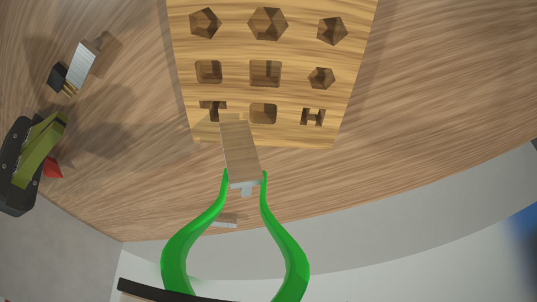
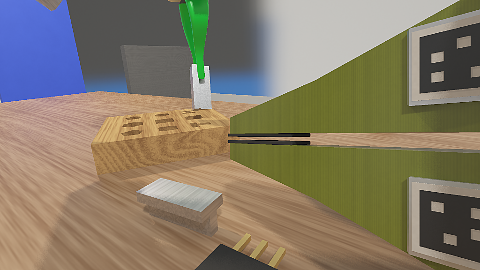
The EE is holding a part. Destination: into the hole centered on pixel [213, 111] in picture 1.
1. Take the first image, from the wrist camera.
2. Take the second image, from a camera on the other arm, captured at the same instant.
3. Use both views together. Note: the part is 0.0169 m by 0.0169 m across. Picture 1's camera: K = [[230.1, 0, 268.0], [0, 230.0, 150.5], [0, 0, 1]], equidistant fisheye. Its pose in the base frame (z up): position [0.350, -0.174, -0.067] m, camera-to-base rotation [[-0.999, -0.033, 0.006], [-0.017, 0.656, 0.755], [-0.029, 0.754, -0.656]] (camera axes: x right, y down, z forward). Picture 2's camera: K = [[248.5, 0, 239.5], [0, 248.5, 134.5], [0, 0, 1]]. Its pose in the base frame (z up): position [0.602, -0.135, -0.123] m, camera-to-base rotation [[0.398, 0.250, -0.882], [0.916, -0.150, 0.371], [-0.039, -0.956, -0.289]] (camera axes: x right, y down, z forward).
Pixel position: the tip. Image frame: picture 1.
x=233, y=130
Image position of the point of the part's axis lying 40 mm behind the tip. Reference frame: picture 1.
x=246, y=187
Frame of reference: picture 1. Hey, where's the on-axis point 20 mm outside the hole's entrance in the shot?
x=206, y=133
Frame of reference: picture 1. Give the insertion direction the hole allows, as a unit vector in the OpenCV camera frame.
[0.03, -0.75, 0.66]
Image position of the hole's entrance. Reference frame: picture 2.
x=200, y=124
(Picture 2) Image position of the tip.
x=202, y=109
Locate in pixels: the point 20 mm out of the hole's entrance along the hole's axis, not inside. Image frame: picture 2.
x=198, y=102
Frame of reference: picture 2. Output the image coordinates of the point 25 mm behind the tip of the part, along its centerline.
x=200, y=83
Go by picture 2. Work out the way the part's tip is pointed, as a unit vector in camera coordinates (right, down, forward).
[0.07, 1.00, -0.01]
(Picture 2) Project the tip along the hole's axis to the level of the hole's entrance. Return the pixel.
x=203, y=120
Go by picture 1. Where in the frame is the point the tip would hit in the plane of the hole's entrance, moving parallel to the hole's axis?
x=235, y=119
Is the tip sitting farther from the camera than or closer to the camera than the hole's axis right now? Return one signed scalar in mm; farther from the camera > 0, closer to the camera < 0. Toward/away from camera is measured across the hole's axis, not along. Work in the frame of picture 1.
+1.8
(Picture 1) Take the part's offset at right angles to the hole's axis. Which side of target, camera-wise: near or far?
Far.
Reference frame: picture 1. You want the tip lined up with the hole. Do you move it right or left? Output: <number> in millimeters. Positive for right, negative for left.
-15.0
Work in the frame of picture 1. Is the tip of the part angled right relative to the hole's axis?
no
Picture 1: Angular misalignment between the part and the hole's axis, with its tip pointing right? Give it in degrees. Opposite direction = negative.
-17
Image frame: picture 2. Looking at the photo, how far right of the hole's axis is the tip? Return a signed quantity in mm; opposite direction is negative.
+2.7
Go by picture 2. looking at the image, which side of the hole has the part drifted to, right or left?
right
